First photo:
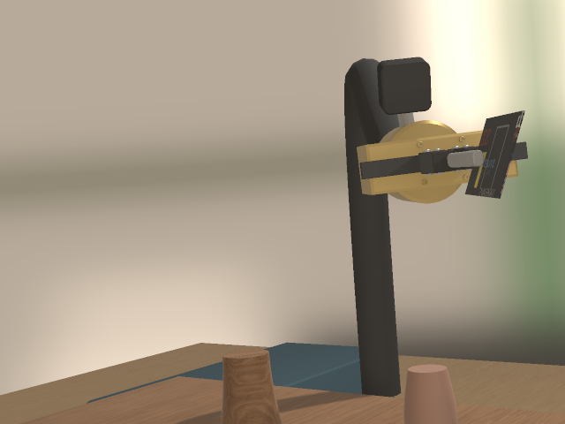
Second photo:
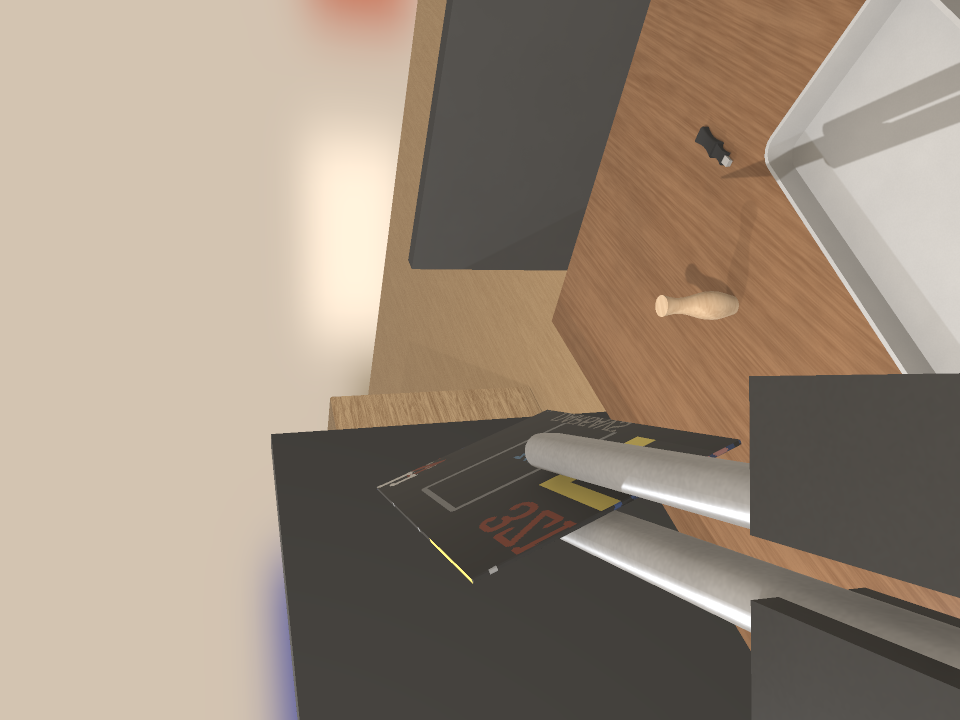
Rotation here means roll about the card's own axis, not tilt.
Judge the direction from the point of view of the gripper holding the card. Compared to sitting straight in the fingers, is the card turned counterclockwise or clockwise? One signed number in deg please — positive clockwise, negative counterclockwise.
-23
